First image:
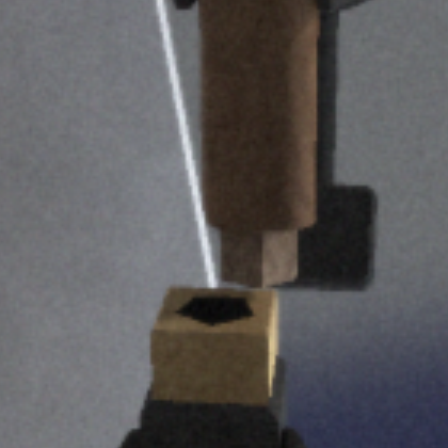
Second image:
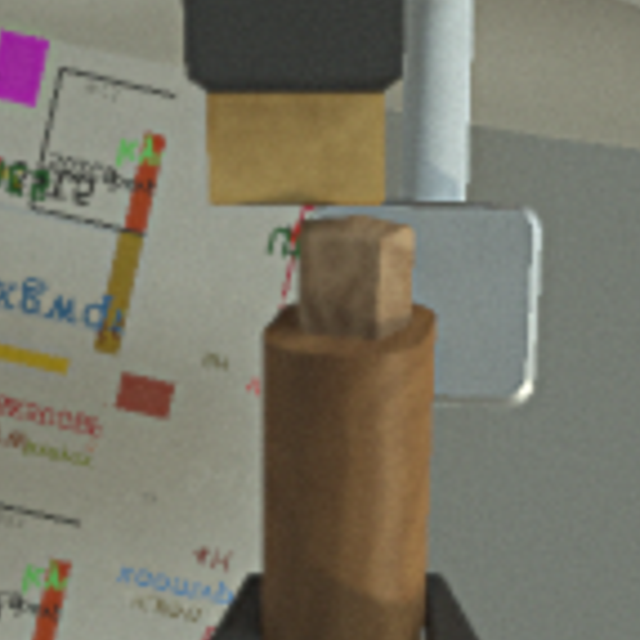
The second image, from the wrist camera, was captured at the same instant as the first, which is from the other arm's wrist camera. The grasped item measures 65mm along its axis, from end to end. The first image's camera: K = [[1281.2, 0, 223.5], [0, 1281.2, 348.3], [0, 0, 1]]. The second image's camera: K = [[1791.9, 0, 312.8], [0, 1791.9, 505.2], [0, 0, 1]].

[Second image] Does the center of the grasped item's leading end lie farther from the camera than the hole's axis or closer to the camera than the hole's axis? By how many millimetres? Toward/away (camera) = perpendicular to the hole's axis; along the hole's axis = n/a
Closer, 6.8 mm
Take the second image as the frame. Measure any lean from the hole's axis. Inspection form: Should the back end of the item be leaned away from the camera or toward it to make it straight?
The back end should be leaned 5° away from the camera.
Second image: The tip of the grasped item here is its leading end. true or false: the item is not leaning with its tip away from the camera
false
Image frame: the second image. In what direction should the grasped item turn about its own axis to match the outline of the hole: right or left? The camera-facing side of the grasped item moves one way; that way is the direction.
Right
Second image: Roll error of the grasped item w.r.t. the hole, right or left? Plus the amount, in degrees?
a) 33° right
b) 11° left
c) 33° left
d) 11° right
b
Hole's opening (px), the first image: (216, 309)
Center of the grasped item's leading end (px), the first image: (257, 277)
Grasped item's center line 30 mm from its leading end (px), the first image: (257, 53)
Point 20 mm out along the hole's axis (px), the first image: (215, 163)
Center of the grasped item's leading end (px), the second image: (352, 226)
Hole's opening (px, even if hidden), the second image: (298, 181)
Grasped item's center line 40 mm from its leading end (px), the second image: (344, 636)
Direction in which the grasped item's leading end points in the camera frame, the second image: [0.01, -0.93, -0.37]
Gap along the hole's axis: 2.2 mm
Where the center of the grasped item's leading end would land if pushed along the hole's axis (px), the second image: (352, 202)
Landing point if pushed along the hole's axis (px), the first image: (257, 291)
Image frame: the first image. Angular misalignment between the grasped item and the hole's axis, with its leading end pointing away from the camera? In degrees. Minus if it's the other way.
-5
